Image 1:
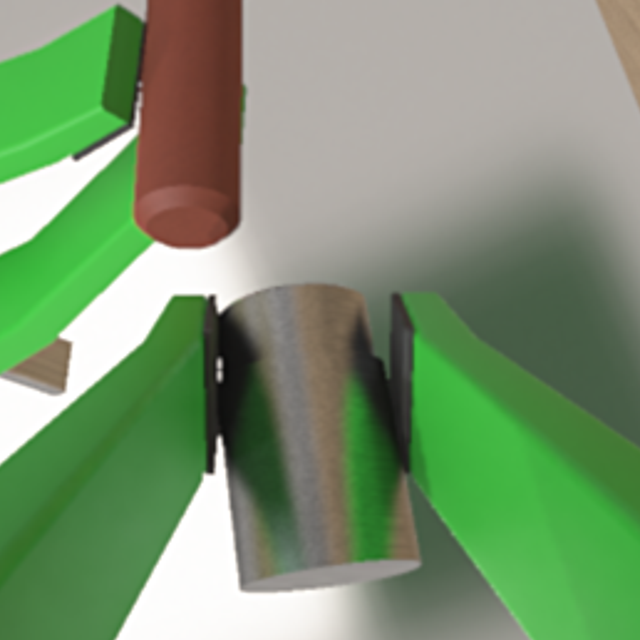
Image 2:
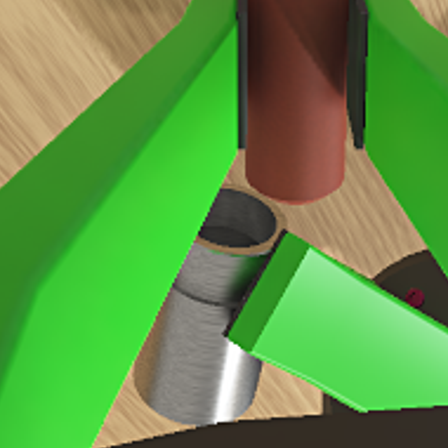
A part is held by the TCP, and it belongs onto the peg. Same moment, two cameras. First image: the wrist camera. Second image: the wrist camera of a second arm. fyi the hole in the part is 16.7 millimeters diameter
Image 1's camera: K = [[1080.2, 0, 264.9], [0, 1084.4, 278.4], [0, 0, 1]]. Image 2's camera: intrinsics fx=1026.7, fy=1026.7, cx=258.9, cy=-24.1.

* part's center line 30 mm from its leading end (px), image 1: (323, 536)
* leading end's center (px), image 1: (289, 312)
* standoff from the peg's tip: 12.8 mm
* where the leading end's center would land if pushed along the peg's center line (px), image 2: (227, 150)
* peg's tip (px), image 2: (294, 183)

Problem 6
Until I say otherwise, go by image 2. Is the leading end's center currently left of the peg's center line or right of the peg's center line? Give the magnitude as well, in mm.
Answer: left, 10.6 mm

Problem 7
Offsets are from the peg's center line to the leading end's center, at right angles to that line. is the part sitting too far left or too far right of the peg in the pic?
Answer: too far left
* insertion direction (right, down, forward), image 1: [-0.01, -0.87, 0.50]

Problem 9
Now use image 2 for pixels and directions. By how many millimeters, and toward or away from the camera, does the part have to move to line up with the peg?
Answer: 9.5 mm toward the camera.
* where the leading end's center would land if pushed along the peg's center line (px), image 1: (288, 231)
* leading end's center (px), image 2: (228, 216)
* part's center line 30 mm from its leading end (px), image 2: (199, 355)

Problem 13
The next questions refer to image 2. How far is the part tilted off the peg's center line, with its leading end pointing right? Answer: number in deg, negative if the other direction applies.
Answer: +11
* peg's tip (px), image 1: (187, 229)
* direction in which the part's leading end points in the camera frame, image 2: [0.18, -0.91, -0.36]

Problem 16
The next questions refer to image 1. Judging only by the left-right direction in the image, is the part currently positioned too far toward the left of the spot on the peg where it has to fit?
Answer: No

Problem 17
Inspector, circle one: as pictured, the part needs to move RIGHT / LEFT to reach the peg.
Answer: Left
